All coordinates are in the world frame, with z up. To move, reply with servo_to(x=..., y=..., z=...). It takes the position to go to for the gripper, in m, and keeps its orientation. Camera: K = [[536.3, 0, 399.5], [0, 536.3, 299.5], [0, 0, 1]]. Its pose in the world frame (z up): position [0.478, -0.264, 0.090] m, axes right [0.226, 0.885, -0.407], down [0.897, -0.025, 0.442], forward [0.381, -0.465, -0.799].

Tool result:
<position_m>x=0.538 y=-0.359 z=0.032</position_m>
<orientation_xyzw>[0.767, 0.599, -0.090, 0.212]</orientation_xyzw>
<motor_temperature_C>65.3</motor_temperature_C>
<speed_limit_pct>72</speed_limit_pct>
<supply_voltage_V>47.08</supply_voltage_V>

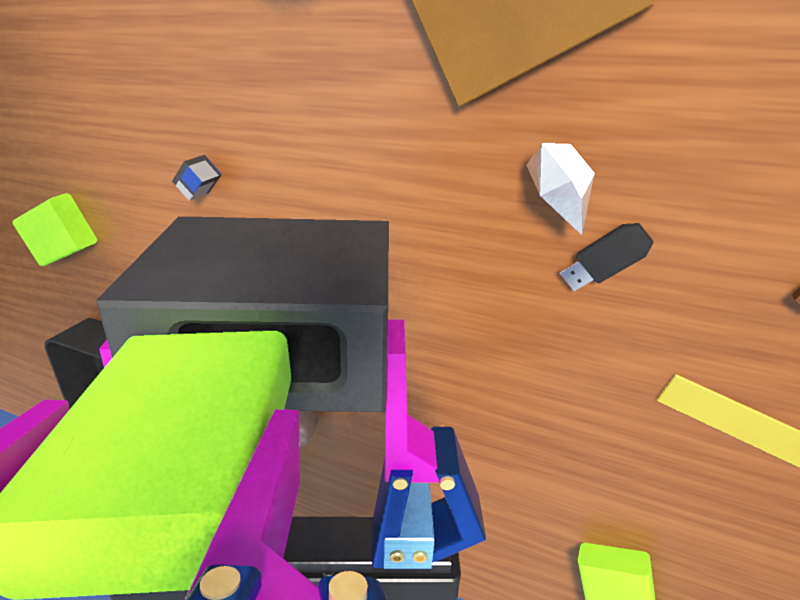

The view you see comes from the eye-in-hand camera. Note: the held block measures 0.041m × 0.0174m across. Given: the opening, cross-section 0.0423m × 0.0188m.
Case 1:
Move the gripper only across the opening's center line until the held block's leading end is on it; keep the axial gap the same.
servo_to(x=0.541, y=-0.348, z=0.027)

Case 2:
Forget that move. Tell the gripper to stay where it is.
servo_to(x=0.538, y=-0.359, z=0.032)

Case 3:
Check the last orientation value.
[0.767, 0.599, -0.090, 0.212]
